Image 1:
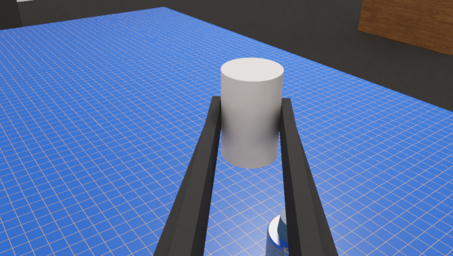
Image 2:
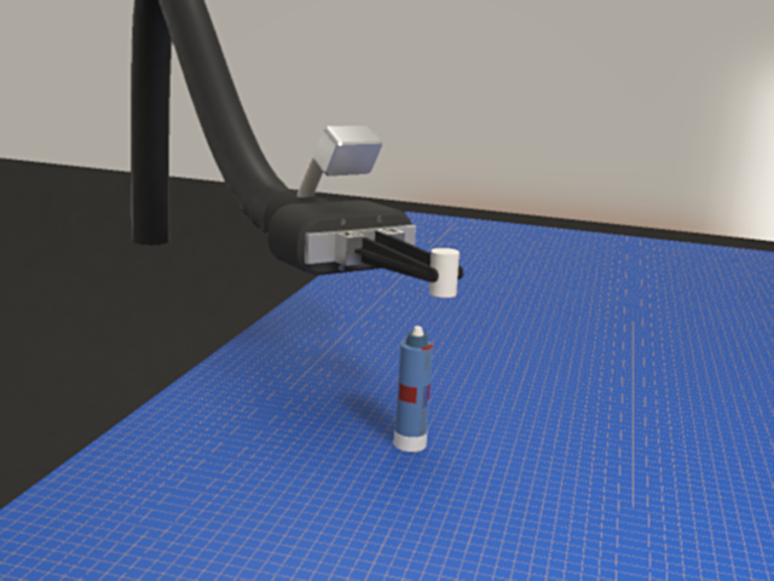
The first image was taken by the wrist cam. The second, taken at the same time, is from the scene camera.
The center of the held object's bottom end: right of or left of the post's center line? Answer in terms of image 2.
right
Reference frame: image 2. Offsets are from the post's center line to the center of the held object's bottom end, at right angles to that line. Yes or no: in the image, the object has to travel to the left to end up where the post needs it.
Yes
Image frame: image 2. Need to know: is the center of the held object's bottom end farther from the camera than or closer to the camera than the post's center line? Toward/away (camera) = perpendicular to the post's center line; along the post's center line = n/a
farther
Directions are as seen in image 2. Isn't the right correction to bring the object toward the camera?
Yes
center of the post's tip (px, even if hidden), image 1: [301, 206]
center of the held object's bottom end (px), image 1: [249, 152]
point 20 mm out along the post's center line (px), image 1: [306, 159]
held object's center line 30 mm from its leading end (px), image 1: [252, 70]
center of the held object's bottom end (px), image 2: [442, 294]
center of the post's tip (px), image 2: [418, 327]
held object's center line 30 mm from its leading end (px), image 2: [445, 252]
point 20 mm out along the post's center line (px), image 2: [420, 299]
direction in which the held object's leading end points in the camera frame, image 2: [-0.05, 0.97, 0.24]
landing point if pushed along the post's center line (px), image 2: [440, 323]
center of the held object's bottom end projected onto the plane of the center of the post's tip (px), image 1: [247, 203]
